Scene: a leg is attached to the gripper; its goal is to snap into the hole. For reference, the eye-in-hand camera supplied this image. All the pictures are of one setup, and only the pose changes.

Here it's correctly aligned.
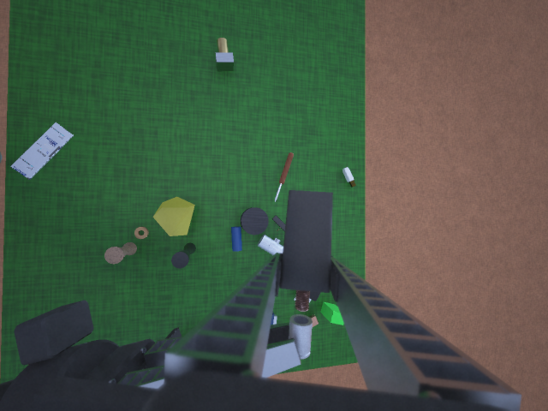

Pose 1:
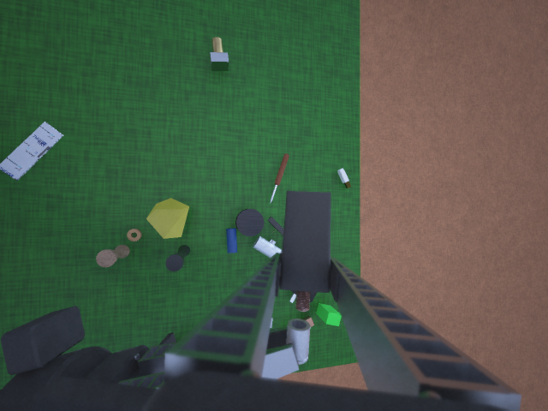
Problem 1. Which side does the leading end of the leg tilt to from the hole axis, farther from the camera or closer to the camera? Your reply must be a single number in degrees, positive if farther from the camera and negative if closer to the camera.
+1.1
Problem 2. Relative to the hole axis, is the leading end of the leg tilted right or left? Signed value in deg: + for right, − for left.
+1.2
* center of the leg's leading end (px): [302, 308]
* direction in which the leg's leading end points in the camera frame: [-0.04, 1.00, 0.06]

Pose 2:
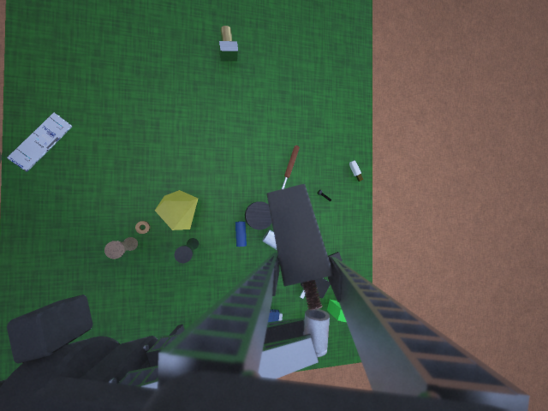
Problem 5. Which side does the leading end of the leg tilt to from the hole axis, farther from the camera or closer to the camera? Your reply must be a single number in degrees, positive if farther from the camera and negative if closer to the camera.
-13.7
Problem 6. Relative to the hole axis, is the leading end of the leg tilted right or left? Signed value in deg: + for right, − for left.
+19.2
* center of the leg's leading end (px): [315, 308]
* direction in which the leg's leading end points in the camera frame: [0.22, 0.95, -0.24]

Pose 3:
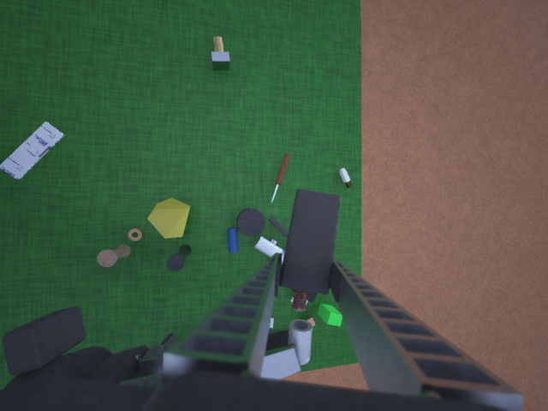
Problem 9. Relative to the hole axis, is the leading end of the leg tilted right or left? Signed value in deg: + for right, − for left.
-5.3
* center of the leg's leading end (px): [298, 307]
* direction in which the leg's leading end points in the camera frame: [-0.15, 0.99, 0.06]

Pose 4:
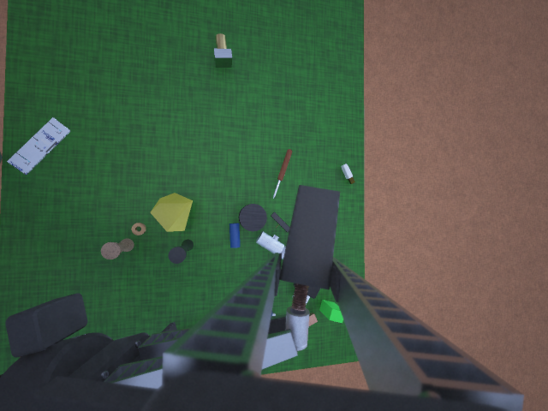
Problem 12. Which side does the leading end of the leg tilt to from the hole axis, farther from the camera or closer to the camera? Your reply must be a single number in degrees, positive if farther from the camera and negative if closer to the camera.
-9.4
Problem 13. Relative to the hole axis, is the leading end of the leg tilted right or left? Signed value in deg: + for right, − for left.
-5.8
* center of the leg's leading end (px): [298, 308]
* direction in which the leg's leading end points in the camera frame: [-0.18, 0.98, -0.11]

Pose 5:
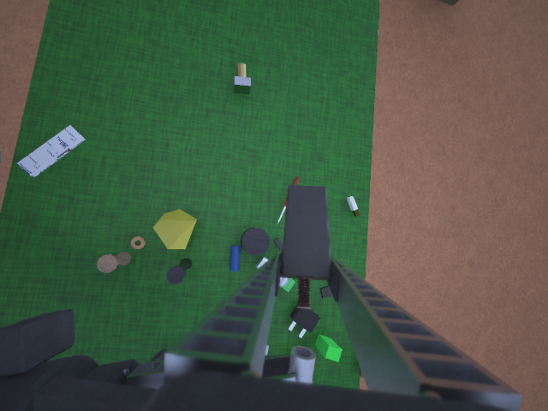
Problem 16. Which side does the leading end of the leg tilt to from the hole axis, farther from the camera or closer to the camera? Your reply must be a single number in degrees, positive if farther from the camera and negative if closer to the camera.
-16.4
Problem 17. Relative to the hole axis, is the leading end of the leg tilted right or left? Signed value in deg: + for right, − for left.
+7.8
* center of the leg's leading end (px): [303, 307]
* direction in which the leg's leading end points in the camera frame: [-0.06, 0.94, -0.35]

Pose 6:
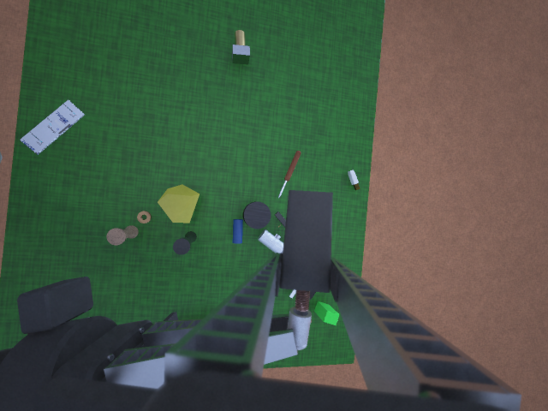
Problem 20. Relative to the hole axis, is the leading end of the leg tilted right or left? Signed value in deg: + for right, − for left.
+4.8
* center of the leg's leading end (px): [301, 308]
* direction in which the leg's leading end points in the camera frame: [-0.06, 1.00, 0.05]

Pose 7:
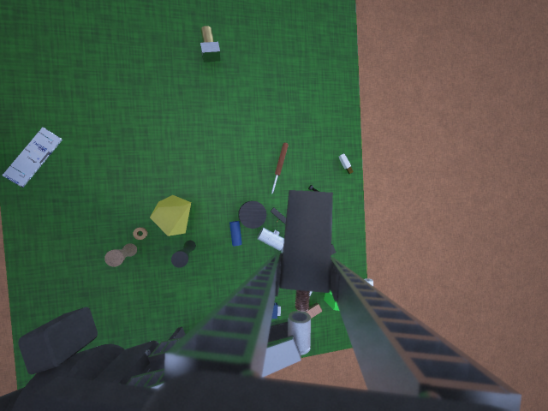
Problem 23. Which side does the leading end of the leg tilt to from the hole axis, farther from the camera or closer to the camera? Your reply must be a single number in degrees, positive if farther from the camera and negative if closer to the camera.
-3.3
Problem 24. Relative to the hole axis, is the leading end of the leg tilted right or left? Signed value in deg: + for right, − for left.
-3.1
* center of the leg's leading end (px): [301, 308]
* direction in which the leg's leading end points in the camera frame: [-0.06, 1.00, 0.05]
